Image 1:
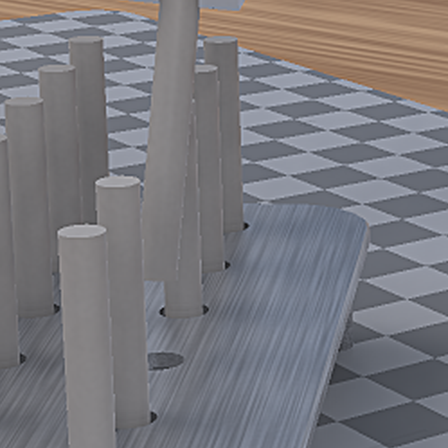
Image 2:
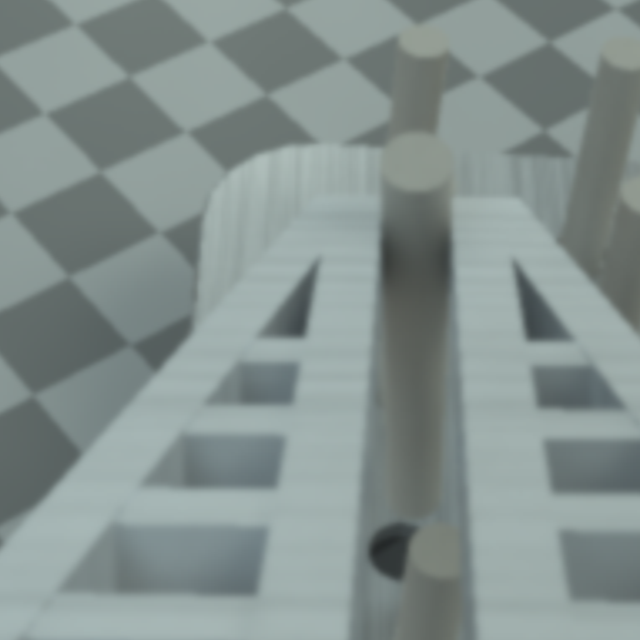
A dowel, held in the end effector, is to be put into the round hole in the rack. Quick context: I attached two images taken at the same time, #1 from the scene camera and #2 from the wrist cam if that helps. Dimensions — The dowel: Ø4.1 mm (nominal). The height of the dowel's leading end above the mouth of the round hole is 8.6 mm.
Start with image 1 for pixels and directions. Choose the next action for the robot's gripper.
Swing the dowel's rear end 7 deg left and 9 deg toward the camera, pivoting on its tip. Shift the dowel 1 mm toward the camera. Then slide it straight in.
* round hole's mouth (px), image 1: (158, 360)
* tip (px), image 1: (156, 278)
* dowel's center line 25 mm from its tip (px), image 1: (177, 36)
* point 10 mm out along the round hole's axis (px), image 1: (154, 268)
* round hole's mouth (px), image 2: (403, 552)
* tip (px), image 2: (413, 494)
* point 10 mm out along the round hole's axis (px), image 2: (415, 472)
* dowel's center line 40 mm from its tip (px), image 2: (416, 172)
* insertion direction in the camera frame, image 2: [-0.07, 0.70, 0.71]
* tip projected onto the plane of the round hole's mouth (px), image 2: (403, 561)
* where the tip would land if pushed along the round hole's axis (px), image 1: (159, 358)
